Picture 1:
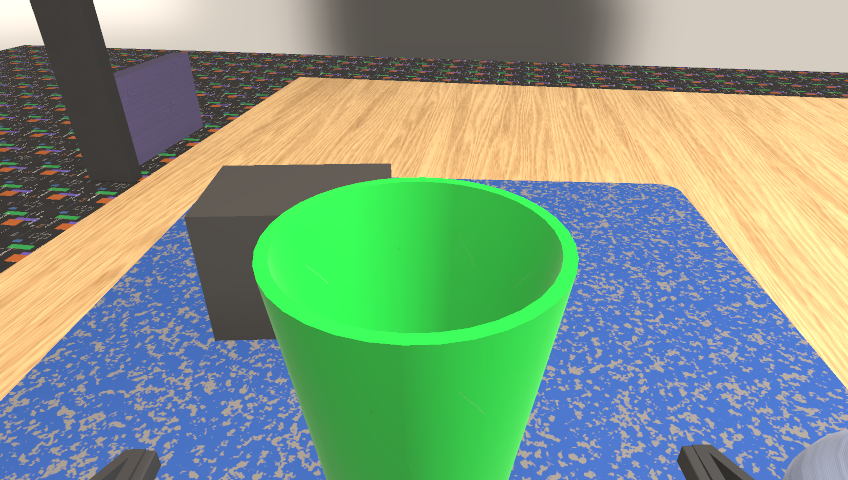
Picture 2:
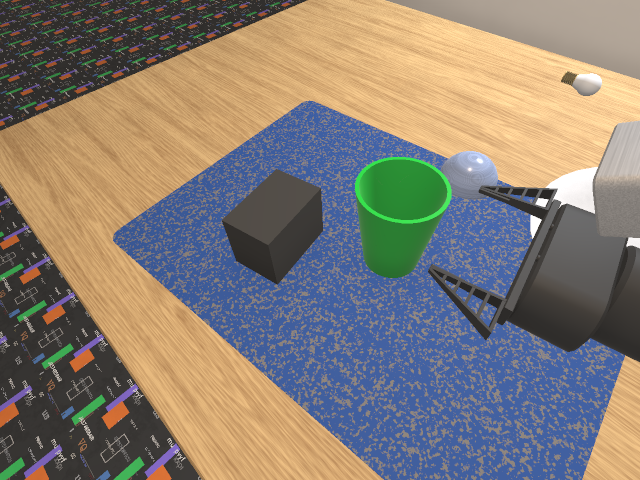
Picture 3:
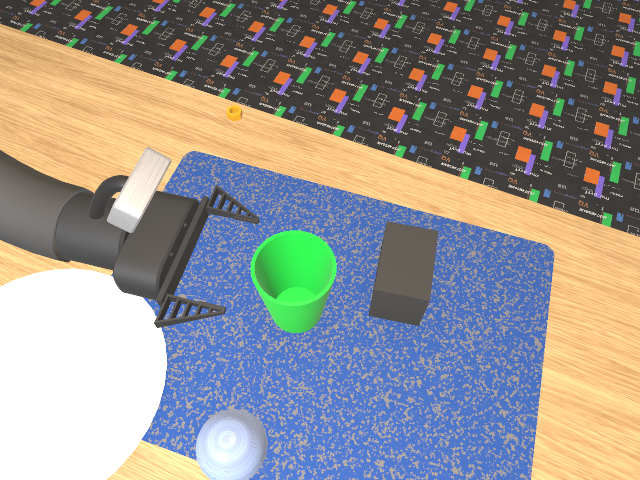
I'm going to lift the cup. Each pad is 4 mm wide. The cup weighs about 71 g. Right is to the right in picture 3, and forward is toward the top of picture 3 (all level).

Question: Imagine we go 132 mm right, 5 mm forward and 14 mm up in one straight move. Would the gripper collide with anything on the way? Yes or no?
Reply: Yes
